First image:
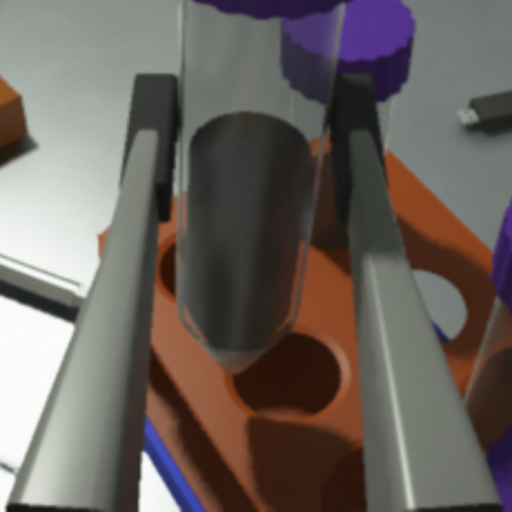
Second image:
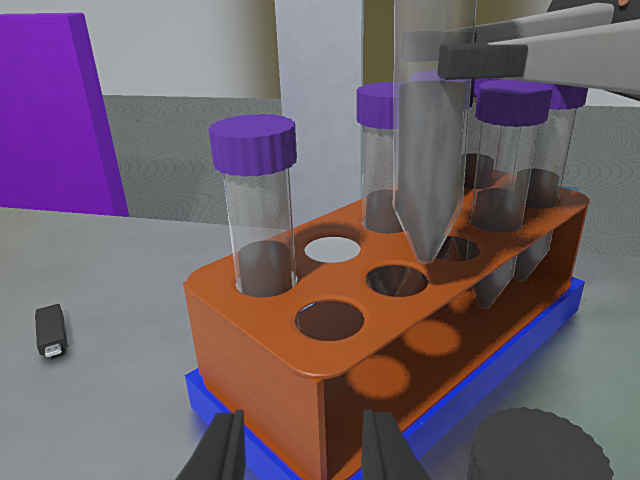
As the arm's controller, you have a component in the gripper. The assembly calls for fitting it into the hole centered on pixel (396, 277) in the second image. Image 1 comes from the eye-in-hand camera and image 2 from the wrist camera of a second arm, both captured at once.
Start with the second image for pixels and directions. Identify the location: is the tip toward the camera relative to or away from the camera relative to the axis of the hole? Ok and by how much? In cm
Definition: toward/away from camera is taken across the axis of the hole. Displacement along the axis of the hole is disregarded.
0.93 cm toward
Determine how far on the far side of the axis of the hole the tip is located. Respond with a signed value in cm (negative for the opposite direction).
-0.93
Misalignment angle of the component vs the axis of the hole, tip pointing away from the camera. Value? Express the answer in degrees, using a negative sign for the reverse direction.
-3
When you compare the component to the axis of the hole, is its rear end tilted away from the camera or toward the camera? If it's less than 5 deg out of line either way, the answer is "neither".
neither
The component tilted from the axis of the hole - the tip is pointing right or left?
Right
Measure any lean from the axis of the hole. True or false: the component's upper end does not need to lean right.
false
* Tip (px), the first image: [232, 362]
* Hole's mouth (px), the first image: [287, 372]
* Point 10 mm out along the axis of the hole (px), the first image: [288, 350]
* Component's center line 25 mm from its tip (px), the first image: [238, 295]
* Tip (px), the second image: [425, 260]
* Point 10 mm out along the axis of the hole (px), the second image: [397, 257]
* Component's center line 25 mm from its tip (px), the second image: [427, 200]
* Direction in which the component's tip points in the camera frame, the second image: [0.05, 0.91, 0.42]
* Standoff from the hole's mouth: 1.47 cm
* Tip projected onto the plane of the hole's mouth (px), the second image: [422, 291]
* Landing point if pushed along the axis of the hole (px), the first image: [233, 395]
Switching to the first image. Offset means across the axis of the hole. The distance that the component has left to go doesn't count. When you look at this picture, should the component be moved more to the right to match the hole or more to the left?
right
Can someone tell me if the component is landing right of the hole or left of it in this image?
It's landing left of it.
